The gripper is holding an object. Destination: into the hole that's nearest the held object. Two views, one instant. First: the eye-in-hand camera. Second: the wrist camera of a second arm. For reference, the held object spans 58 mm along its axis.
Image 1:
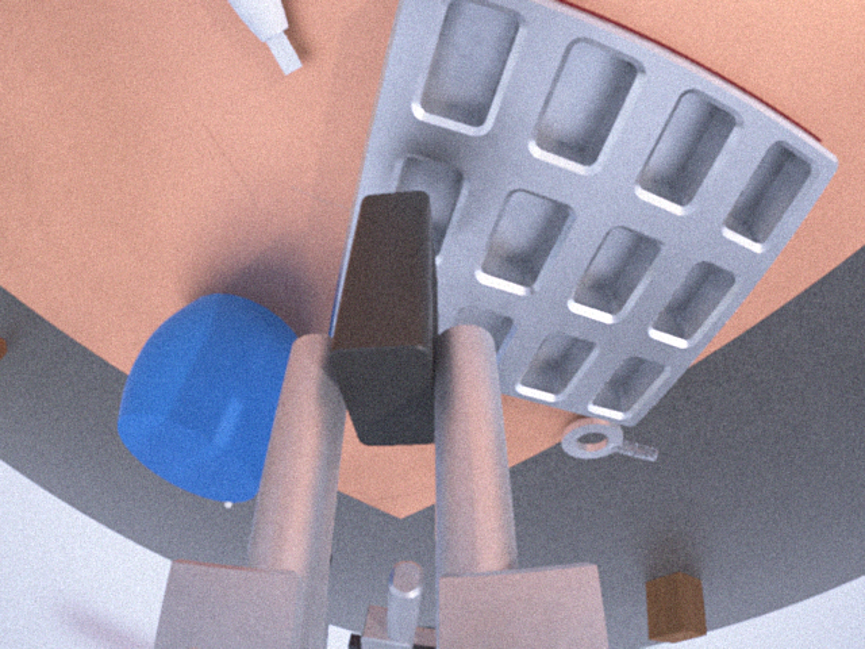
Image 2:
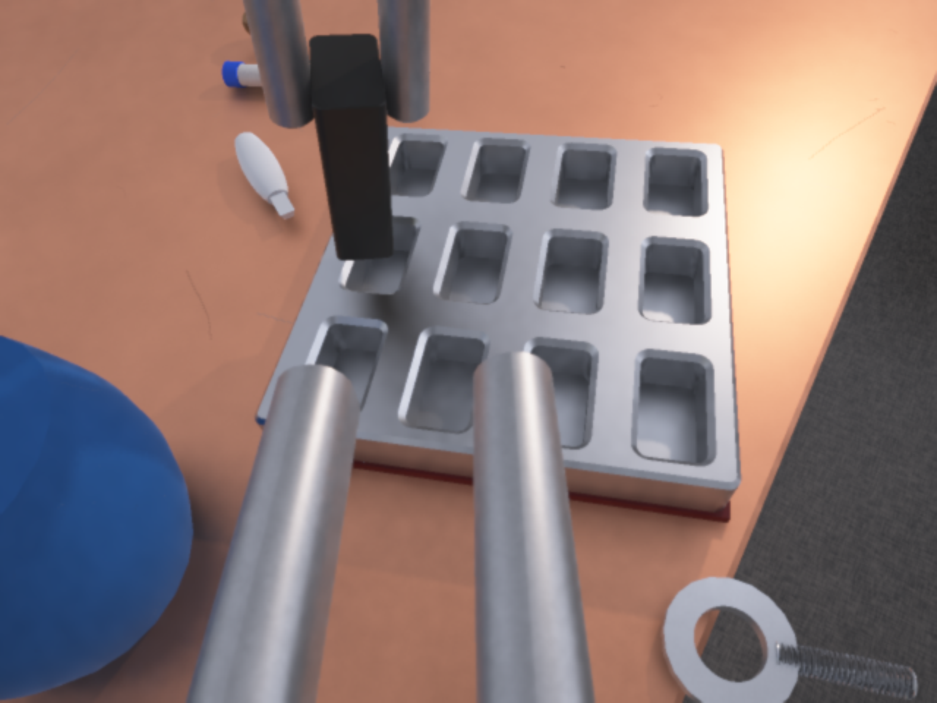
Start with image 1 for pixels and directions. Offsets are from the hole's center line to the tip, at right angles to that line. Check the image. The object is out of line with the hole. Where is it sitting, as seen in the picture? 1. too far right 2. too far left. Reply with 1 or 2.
2
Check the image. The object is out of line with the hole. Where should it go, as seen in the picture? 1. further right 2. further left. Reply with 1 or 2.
1
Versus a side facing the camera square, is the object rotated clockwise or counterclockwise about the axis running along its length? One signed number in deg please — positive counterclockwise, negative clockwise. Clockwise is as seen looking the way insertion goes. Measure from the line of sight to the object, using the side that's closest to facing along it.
11
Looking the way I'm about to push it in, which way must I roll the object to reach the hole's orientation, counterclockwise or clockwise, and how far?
Clockwise, 20°.
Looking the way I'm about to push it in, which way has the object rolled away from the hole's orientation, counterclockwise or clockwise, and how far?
Counterclockwise, 20°.
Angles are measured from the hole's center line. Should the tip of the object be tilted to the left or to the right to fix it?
The tip should be tilted to the right.
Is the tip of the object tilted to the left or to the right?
The tip is tilted to the left.
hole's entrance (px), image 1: (421, 213)
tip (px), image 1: (401, 242)
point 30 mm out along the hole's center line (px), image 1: (404, 268)
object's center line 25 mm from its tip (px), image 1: (397, 298)
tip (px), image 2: (362, 223)
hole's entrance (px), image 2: (380, 252)
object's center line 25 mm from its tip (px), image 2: (356, 166)
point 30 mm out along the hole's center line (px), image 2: (364, 189)
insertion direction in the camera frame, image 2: [0.07, 0.57, 0.82]
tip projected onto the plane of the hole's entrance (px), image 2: (371, 255)
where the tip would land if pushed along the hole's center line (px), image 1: (410, 215)
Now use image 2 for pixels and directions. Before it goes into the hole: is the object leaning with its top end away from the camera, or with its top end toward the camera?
toward
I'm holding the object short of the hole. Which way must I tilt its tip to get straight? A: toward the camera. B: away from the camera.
A
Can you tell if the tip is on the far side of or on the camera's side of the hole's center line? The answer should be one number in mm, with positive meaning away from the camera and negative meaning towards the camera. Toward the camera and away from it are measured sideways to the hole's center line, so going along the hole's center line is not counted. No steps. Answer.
-0.2
